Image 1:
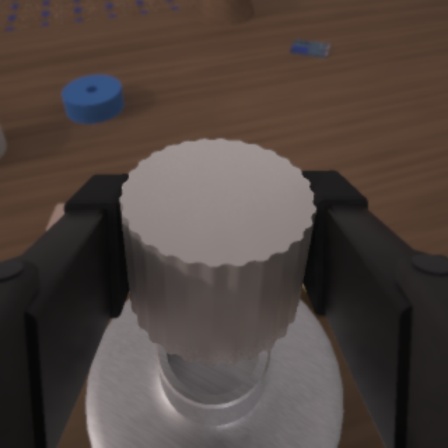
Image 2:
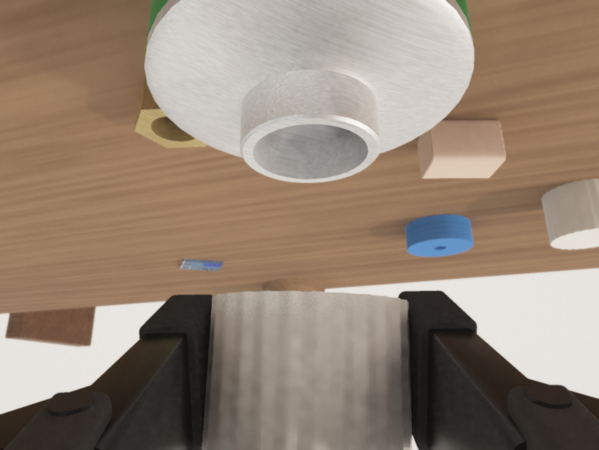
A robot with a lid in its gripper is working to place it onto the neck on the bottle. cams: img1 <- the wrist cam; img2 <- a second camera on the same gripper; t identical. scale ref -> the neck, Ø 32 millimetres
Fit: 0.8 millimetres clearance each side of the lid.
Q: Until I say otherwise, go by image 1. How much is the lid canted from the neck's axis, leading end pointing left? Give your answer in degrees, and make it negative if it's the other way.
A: 2
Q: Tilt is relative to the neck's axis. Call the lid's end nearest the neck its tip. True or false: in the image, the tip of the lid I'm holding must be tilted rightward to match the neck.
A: True
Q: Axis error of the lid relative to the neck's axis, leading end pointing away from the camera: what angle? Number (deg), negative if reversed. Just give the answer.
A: -6
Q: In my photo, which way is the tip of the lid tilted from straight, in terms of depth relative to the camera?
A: Toward the camera
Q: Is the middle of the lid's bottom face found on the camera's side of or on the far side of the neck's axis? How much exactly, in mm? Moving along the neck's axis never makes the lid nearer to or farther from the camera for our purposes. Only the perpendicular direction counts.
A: 4 mm to the camera's side
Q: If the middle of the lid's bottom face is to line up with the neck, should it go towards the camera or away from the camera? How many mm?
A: 4 mm away
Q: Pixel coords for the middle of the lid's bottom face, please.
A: x=214, y=282
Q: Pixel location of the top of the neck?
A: x=213, y=342
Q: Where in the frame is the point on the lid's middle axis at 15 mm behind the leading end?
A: x=216, y=233
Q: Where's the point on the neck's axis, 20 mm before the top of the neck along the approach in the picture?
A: x=211, y=301
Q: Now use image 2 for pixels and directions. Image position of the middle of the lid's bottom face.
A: x=309, y=300
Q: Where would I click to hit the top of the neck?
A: x=310, y=154
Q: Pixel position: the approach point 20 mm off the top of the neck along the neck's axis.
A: x=312, y=238
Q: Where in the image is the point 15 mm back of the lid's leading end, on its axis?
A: x=308, y=380
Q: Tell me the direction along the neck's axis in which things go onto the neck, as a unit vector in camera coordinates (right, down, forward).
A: [-0.01, -0.94, 0.33]
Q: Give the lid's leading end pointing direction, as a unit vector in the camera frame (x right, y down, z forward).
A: [0.03, -0.97, 0.23]
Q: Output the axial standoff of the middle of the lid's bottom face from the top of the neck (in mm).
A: 34
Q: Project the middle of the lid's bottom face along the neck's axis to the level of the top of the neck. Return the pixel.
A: x=306, y=146
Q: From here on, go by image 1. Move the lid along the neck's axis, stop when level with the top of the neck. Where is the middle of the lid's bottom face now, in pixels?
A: x=216, y=357
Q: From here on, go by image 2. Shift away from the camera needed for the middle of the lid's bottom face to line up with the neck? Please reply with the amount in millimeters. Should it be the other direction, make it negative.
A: 4
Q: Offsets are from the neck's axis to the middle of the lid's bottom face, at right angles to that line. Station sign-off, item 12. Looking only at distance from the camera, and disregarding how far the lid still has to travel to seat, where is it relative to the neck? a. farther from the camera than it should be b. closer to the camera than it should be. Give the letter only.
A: b
